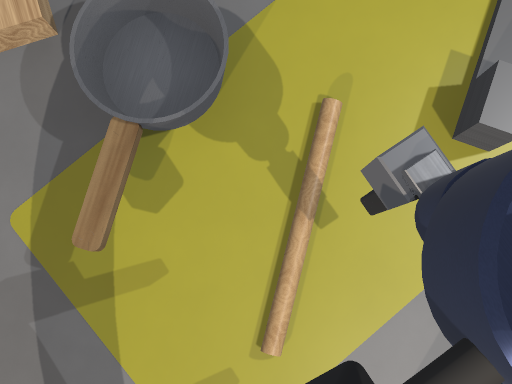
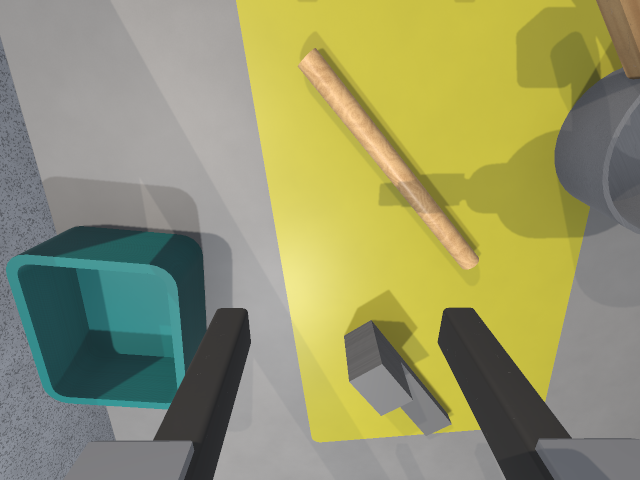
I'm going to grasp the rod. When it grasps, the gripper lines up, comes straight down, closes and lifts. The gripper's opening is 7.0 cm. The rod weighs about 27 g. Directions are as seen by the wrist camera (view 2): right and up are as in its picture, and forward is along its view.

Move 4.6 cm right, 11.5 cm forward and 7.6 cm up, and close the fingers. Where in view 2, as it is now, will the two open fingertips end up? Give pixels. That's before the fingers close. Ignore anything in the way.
[347, 179] and [443, 179]

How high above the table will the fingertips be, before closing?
2.7 cm

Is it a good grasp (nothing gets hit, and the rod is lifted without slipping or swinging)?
No.

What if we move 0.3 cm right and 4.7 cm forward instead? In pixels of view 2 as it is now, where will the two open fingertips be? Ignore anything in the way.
[275, 302] and [412, 302]

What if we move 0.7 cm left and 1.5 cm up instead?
[230, 287] and [420, 287]

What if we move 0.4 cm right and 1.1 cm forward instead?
[264, 319] and [439, 319]

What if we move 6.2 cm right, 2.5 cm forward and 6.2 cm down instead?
[402, 452] and [559, 451]

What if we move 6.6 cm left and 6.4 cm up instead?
[70, 153] and [261, 153]

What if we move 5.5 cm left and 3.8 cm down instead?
[100, 430] and [291, 429]
